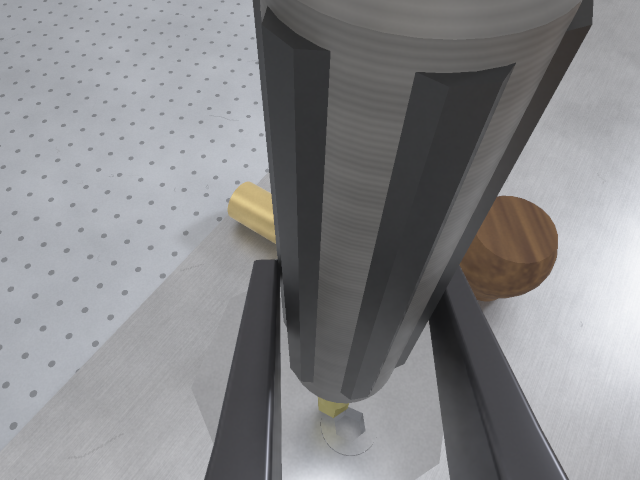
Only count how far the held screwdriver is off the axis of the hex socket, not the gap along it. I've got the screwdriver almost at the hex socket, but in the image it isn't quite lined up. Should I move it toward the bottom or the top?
bottom

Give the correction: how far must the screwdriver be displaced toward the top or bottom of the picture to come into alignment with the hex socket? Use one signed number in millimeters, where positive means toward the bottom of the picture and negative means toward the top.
+4.5 mm

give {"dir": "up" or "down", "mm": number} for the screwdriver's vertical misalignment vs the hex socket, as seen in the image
{"dir": "up", "mm": 4.5}

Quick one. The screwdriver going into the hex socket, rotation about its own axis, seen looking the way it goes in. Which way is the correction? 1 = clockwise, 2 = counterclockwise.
2

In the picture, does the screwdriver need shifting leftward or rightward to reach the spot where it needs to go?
It needs shifting rightward.

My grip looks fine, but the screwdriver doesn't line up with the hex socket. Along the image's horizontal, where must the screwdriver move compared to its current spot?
To the right of it.

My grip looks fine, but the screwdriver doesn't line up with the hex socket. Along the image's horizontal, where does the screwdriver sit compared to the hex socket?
To the left of it.
